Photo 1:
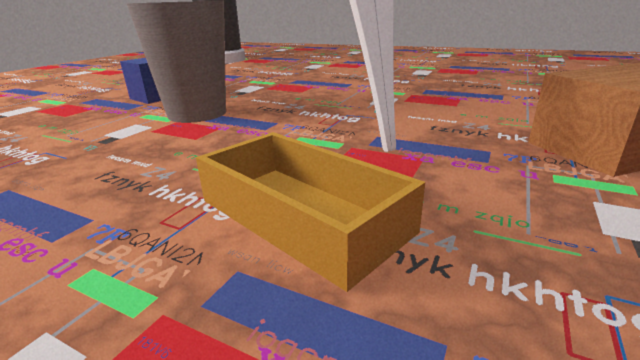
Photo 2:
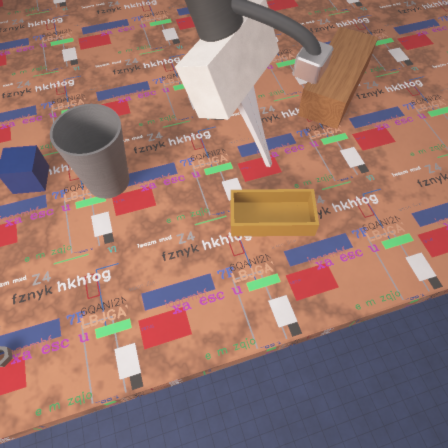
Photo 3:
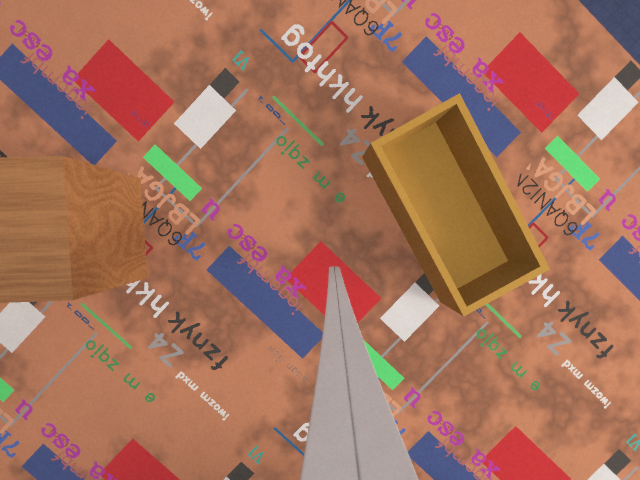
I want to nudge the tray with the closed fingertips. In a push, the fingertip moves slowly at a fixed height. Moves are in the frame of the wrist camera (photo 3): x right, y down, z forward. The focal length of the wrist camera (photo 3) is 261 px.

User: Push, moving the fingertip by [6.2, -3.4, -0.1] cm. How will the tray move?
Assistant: It slides along with almost no turn.
